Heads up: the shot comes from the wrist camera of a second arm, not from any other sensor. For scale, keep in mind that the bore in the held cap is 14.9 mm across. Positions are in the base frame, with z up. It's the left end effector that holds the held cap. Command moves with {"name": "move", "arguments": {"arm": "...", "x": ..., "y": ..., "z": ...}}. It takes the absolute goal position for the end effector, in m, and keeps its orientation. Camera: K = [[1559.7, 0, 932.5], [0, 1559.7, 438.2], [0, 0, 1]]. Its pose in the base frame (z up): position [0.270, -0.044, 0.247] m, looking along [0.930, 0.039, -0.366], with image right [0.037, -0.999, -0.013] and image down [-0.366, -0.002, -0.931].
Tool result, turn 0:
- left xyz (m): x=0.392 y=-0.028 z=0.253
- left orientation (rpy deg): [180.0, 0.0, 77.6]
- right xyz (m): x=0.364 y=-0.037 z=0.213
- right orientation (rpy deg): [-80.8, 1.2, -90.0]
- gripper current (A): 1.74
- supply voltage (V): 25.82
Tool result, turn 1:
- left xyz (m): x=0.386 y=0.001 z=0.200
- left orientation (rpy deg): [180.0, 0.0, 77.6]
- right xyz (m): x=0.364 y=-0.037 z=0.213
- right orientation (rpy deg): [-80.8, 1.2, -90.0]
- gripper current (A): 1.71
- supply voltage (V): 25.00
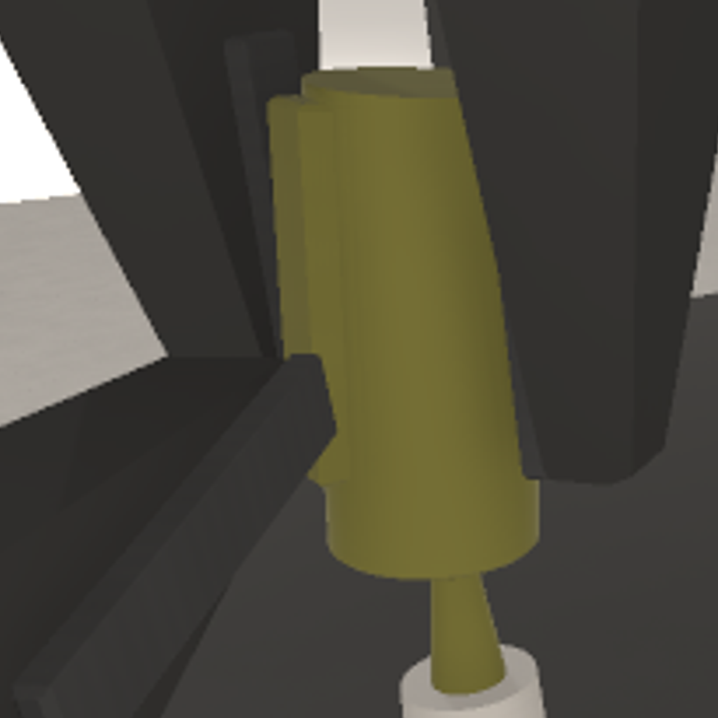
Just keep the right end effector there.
{"name": "move", "arguments": {"arm": "right", "x": 0.364, "y": -0.037, "z": 0.213}}

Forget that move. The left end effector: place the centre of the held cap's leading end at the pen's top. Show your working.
Now at x=0.386 y=0.001 z=0.200
Move by x=0.005 y=0.001 z=-0.005
x: 0.386 + 0.005 = 0.391
y: 0.001 + 0.001 = 0.002
z: 0.200 - 0.005 = 0.195
Answer: {"name": "move", "arguments": {"arm": "left", "x": 0.391, "y": 0.002, "z": 0.195}}

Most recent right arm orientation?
[-80.8, 1.2, -90.0]
